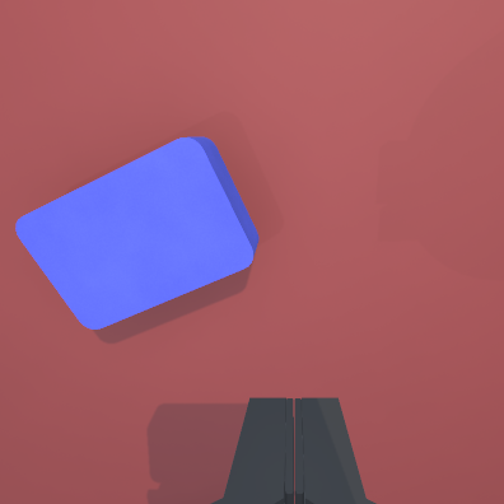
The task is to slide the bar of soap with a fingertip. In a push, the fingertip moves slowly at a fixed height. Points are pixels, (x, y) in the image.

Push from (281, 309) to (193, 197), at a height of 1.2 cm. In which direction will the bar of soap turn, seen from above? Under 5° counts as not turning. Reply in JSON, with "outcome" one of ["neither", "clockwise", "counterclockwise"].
{"outcome": "counterclockwise"}
